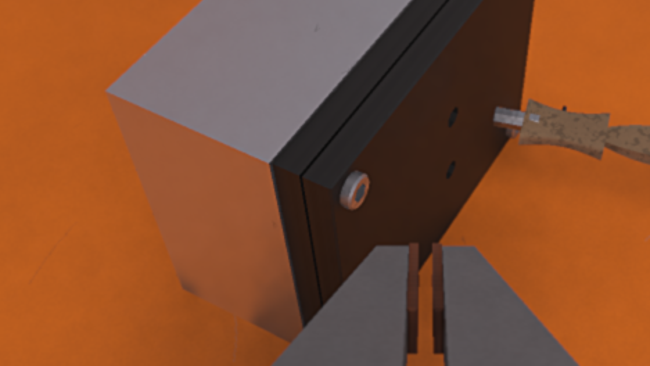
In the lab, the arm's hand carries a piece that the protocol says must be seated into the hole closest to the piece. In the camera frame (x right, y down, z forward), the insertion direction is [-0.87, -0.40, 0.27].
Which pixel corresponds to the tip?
[494, 116]

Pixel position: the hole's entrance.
[453, 117]

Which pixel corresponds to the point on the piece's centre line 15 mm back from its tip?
[567, 129]

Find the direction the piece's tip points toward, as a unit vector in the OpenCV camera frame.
[-0.97, -0.20, 0.13]

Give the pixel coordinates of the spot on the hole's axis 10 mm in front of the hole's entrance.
[496, 134]

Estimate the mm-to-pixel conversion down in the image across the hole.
5.0

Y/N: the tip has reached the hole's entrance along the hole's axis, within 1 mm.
No

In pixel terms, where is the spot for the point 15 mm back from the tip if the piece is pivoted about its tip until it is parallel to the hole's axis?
[562, 142]

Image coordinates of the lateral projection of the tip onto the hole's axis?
[486, 130]

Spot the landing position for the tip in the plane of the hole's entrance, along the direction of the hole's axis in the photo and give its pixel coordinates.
[461, 102]

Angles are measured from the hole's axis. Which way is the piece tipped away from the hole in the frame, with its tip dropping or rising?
dropping

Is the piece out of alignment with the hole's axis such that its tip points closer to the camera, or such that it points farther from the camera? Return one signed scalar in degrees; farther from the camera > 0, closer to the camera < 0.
-10

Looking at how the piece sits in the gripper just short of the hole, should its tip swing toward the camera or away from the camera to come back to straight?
Its tip should swing 10° away from the camera.

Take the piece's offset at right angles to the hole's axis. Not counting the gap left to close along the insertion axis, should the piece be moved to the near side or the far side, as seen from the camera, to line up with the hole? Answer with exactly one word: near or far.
near
